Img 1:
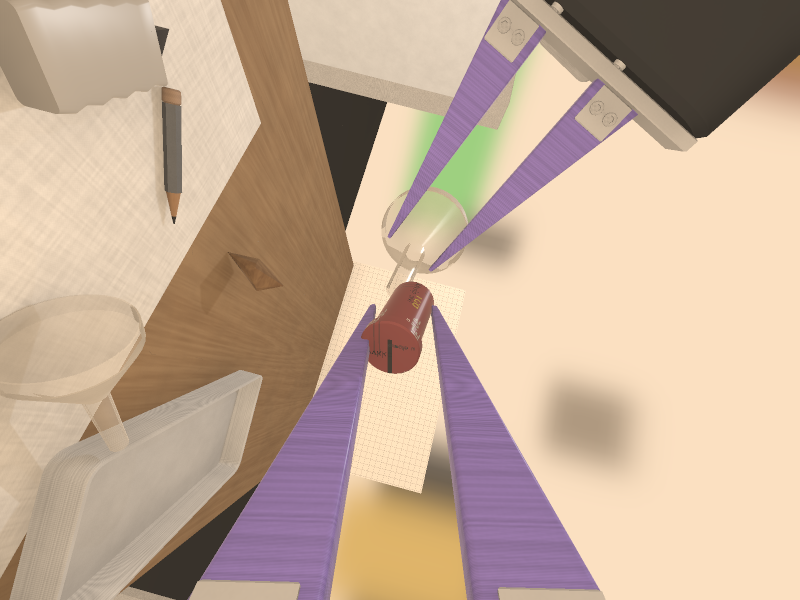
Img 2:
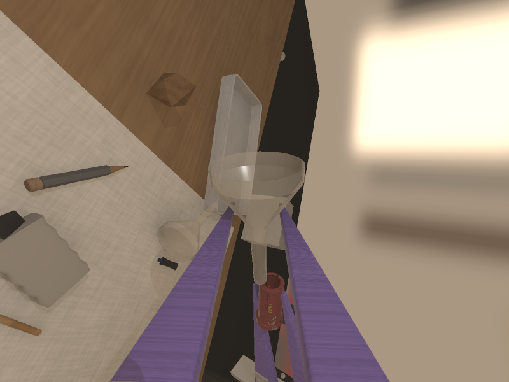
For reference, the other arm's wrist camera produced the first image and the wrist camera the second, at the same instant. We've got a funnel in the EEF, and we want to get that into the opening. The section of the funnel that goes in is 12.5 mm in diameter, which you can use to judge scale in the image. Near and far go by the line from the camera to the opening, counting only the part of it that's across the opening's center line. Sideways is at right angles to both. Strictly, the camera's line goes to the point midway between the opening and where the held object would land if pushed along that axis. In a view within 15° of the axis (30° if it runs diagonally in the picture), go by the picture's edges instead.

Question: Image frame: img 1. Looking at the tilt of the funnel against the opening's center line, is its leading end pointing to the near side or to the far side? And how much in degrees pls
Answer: 1 deg to the far side
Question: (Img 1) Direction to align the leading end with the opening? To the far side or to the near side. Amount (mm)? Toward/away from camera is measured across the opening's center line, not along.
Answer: 0.5 mm to the far side
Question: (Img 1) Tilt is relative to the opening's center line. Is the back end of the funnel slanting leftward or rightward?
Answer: It slants leftward.
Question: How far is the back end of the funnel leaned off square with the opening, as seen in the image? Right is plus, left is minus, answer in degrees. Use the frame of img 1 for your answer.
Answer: -3°
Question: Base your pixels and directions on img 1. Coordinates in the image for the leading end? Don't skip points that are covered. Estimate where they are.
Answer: (396, 289)
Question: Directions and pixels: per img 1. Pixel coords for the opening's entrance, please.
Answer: (413, 300)
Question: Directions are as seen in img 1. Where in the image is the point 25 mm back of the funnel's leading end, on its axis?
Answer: (406, 268)
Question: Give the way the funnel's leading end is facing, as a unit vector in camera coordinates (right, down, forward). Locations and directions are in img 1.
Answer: [-0.21, 0.46, -0.87]
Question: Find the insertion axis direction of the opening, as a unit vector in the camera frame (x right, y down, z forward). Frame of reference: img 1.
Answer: [-0.24, 0.42, -0.88]
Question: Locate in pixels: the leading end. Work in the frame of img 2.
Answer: (260, 279)
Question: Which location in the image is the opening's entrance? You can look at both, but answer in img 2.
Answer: (271, 281)
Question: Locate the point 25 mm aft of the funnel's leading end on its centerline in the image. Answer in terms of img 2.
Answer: (259, 253)
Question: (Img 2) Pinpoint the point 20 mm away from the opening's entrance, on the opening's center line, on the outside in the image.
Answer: (273, 261)
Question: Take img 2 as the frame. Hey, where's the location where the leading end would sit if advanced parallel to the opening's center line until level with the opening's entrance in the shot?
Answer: (260, 280)
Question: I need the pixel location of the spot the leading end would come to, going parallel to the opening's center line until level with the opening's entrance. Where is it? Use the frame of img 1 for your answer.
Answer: (396, 290)
